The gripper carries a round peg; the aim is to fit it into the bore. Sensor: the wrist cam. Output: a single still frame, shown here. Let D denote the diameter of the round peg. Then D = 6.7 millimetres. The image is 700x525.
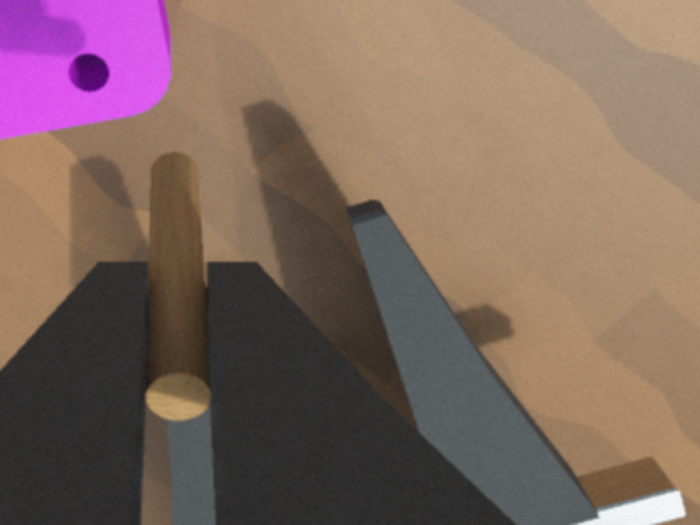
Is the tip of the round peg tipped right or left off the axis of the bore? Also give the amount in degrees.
Left, 1.0 deg
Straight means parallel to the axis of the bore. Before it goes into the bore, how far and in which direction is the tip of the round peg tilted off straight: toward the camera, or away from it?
6.7° toward the camera
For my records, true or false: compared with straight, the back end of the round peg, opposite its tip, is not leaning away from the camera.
False
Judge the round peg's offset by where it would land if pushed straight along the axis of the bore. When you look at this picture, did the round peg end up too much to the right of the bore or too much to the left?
right
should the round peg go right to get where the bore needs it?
no
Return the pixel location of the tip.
(174, 172)
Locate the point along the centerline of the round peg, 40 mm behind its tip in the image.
(178, 376)
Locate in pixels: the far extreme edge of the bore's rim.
(87, 92)
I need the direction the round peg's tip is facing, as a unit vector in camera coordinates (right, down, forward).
[-0.01, -0.57, 0.82]
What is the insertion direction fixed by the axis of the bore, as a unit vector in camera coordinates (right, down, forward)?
[0.00, -0.47, 0.88]
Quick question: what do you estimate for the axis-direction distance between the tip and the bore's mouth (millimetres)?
38.5 mm
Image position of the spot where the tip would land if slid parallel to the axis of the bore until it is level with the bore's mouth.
(173, 73)
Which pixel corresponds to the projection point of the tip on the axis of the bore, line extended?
(69, 171)
